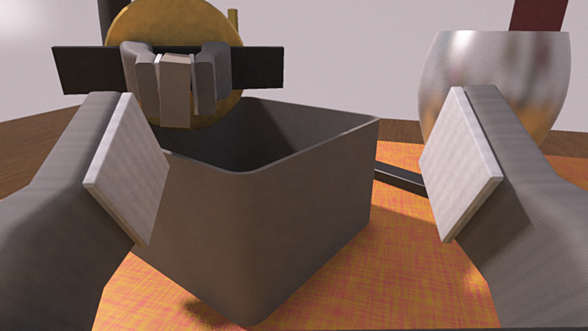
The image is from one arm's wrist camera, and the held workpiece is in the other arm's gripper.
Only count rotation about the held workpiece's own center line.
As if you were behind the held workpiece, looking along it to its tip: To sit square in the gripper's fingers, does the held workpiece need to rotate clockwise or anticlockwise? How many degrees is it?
6.1° clockwise
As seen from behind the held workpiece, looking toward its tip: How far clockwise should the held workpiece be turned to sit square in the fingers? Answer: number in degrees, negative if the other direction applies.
6.1
